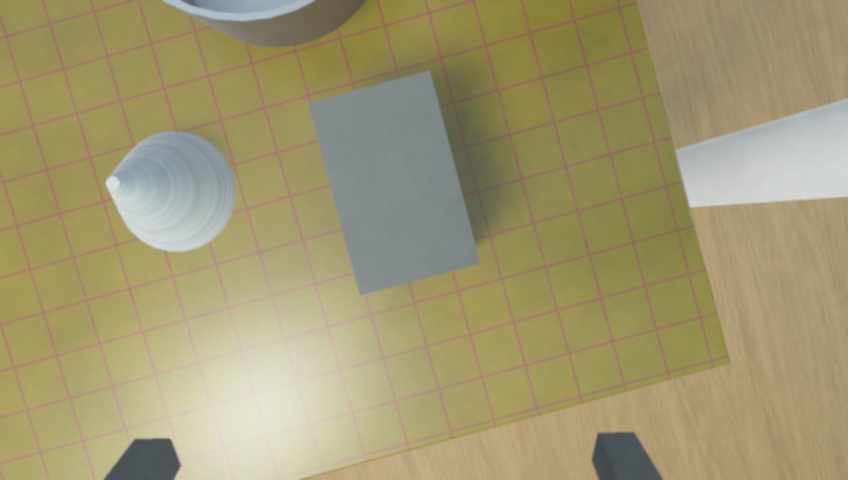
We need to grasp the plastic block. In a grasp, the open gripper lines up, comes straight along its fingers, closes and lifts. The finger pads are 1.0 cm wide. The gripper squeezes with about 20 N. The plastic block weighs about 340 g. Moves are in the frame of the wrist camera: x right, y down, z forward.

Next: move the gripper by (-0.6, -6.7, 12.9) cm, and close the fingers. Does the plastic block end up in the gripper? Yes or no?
Yes

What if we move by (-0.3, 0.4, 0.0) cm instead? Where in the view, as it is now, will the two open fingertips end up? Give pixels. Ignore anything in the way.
(161, 471) and (579, 465)

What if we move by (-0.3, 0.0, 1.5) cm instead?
(194, 426) and (559, 421)

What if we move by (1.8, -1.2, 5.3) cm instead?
(313, 346) and (590, 342)

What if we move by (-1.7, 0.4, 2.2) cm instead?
(158, 431) and (504, 426)
